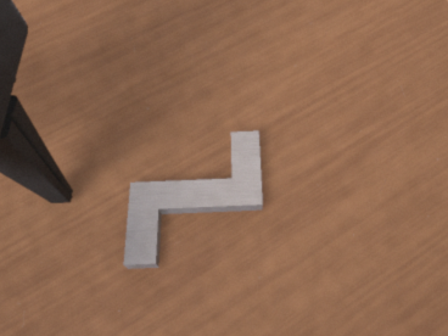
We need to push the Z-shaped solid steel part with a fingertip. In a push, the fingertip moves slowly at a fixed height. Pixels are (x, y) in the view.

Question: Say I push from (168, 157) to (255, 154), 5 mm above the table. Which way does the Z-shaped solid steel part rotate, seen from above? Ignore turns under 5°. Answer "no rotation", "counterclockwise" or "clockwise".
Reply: clockwise

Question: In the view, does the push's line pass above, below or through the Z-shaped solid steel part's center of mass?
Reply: Above it

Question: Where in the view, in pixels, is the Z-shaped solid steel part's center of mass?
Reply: (196, 196)

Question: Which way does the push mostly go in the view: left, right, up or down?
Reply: right
